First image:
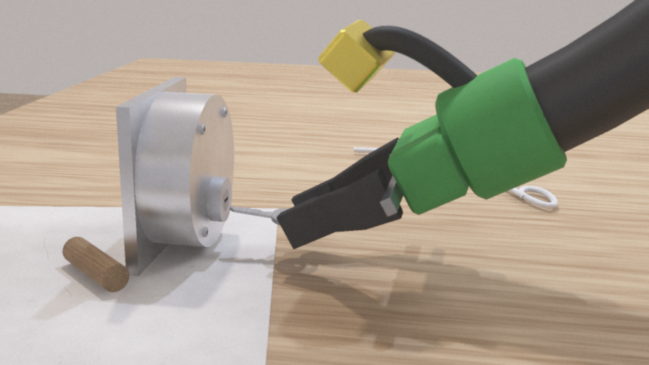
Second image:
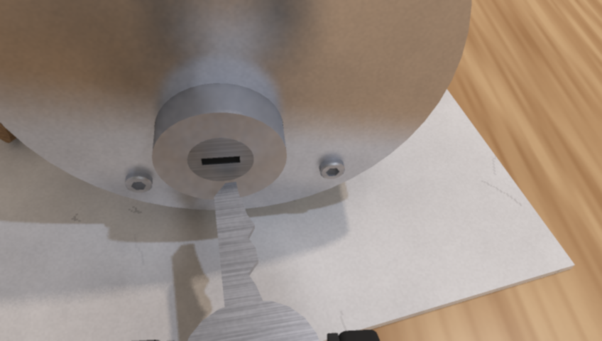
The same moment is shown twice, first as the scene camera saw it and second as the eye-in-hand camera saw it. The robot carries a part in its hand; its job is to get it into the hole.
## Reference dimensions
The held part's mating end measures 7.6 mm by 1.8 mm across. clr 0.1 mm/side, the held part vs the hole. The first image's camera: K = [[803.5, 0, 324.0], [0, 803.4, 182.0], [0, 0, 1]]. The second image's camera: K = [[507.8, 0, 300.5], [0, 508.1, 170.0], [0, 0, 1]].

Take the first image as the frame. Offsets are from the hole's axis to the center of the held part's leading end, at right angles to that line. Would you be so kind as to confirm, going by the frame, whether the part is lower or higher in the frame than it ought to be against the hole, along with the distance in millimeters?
Lower, 4.9 mm
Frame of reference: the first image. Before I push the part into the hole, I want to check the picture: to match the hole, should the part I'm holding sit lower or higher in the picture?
higher
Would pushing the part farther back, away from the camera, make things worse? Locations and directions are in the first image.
Yes
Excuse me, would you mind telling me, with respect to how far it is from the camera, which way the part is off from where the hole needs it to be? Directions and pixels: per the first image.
Too far from the camera
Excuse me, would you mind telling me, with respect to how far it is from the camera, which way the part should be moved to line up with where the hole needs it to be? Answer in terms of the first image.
Nearer the camera
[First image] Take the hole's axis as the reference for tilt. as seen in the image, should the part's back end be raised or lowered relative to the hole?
it should be raised.
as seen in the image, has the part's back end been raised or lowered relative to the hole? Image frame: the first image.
it's been lowered.
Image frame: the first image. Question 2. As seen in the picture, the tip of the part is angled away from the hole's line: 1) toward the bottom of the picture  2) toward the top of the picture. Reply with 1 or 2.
2
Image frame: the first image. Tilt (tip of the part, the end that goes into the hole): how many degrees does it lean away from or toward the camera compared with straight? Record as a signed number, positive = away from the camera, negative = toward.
-6°
